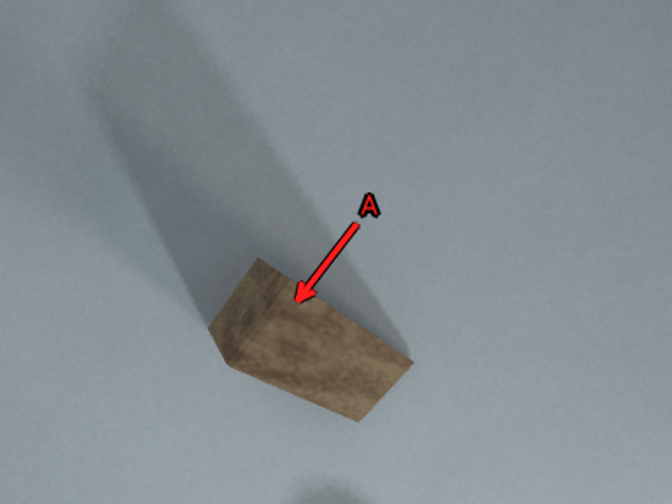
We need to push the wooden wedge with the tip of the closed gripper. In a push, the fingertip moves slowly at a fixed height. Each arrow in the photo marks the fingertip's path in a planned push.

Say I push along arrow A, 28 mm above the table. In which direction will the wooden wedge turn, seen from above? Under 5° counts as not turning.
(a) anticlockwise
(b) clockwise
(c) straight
a
